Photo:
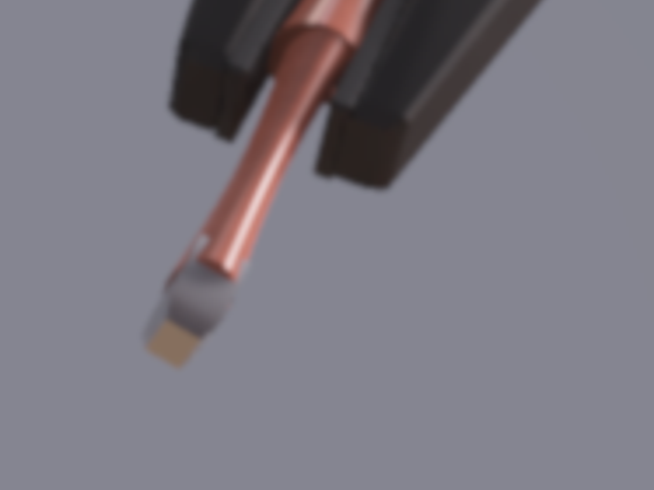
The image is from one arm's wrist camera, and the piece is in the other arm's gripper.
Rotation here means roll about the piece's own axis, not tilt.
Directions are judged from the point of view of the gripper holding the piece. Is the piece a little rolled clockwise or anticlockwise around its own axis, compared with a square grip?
Anticlockwise
